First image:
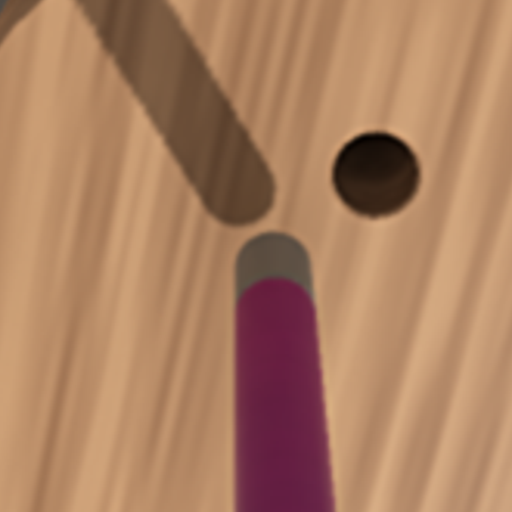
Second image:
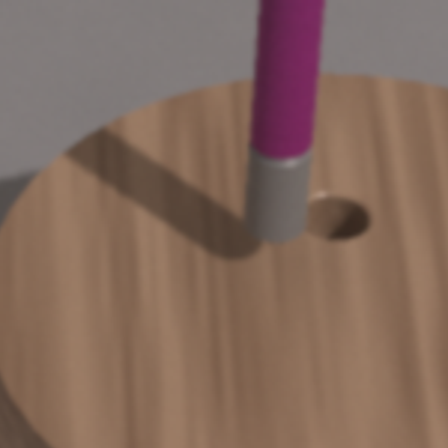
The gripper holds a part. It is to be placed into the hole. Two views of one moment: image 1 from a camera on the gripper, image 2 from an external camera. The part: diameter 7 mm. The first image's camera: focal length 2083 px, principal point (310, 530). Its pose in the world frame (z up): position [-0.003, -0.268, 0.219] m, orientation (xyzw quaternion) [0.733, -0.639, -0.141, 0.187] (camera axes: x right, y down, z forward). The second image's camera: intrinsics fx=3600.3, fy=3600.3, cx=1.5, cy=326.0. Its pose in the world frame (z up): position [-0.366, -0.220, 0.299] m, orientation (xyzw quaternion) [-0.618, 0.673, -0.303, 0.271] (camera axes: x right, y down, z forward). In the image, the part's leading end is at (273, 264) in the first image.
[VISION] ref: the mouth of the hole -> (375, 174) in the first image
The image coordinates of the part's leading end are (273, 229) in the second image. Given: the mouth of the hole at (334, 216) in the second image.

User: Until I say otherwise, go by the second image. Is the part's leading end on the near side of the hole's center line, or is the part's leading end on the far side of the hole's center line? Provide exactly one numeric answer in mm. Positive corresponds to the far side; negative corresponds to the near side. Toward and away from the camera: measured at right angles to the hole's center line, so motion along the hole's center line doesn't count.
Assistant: -9.5

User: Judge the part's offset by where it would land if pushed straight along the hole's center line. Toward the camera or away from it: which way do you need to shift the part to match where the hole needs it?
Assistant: Away

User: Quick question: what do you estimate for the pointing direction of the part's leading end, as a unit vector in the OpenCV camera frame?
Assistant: [-0.01, 0.74, 0.67]

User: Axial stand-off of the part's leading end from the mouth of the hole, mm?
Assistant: 5.4 mm

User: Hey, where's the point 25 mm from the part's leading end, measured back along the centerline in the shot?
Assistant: (288, 50)

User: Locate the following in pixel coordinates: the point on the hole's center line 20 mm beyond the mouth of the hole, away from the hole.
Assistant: (347, 77)

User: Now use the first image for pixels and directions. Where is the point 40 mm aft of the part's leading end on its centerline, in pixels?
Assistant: (281, 449)

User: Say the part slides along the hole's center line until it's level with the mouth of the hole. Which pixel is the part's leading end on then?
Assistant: (272, 244)

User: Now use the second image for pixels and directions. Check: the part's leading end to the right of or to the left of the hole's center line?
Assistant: Left

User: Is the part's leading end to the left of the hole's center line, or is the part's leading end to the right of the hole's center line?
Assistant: Left

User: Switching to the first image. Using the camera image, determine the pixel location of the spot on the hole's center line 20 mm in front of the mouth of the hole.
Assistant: (389, 247)

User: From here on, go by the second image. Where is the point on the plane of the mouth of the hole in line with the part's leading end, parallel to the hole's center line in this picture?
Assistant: (271, 265)

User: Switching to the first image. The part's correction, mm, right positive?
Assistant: 10.3 mm

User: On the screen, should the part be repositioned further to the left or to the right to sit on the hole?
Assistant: It should be repositioned further to the right.
